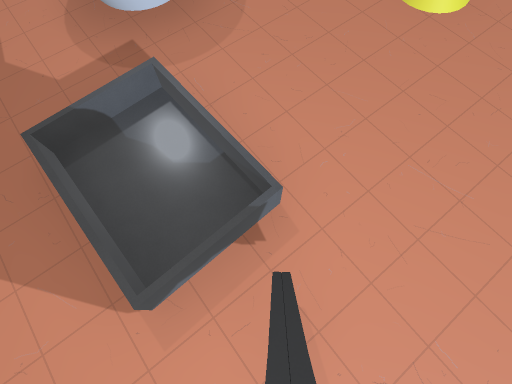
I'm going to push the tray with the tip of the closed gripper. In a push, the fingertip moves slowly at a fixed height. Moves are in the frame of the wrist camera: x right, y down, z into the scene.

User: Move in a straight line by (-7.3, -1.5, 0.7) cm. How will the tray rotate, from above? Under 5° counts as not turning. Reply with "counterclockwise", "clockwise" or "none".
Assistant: clockwise

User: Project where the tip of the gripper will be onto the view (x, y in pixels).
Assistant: (131, 242)

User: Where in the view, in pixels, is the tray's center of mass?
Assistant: (155, 172)
